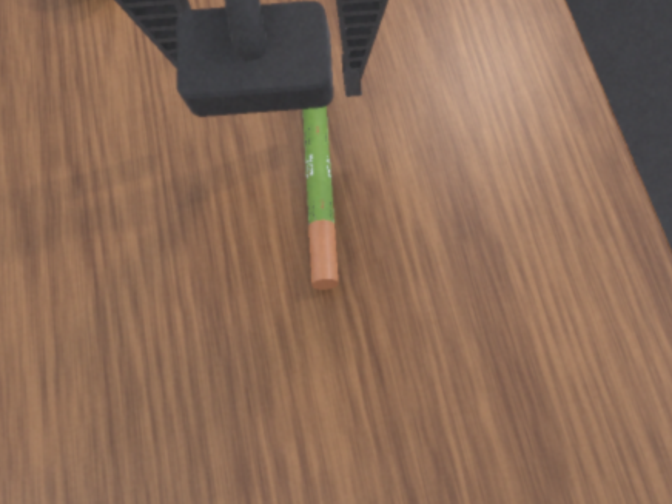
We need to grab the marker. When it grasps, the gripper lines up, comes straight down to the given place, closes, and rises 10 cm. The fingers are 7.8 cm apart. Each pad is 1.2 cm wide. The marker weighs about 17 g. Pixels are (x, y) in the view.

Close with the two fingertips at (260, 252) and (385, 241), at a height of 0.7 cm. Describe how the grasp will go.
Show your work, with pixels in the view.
Way in: clear.
The fingers overlap it by 0.9 cm from their tips.
Width at the pads: 1.5 cm
Once gripped, the pads press on it head-on.
Weight: about 17 g
Center of mass: (319, 185), 4.4 cm horizontally from the middle of where it's gripped
The pads can hold that.
Answer: It's held firmly, and lifts cleanly.
